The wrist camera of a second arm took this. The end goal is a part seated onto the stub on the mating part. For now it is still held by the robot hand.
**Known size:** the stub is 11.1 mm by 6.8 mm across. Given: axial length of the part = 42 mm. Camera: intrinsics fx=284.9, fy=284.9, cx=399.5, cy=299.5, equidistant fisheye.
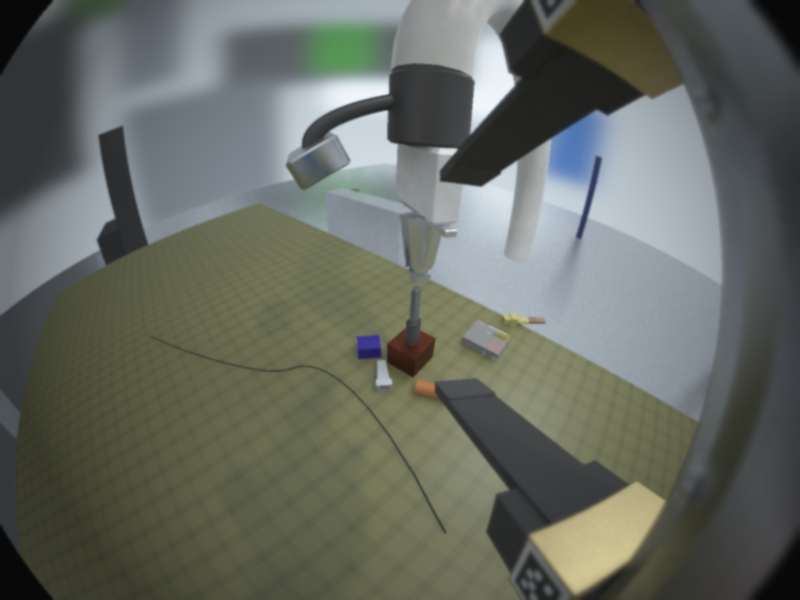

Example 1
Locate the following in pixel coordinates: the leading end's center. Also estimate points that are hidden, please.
[419, 278]
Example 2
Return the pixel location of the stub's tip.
[416, 287]
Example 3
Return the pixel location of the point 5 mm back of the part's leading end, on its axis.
[419, 274]
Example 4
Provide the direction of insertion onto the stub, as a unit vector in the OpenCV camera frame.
[-0.04, 0.81, 0.58]
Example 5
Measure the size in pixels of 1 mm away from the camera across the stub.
0.5
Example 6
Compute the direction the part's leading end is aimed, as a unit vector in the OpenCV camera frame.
[0.02, 0.76, 0.65]
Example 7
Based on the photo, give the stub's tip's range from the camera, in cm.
29.9 cm
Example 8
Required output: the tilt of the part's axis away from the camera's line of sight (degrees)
54
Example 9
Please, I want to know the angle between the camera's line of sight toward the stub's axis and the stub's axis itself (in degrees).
57
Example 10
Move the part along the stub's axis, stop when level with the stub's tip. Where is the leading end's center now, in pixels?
[418, 288]
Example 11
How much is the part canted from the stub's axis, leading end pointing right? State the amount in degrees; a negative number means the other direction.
3
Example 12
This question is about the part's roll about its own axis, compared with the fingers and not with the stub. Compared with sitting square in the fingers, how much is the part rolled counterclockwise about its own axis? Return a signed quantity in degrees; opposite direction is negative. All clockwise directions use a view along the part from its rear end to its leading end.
0
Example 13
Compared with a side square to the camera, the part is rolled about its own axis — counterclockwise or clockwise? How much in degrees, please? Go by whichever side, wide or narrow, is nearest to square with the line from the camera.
24° counterclockwise
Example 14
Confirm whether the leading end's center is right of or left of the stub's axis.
right
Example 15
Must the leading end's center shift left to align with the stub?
yes
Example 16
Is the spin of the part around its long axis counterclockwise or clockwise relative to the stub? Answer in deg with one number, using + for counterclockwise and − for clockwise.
-33
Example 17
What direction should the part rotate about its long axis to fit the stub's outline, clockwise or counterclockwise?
counterclockwise
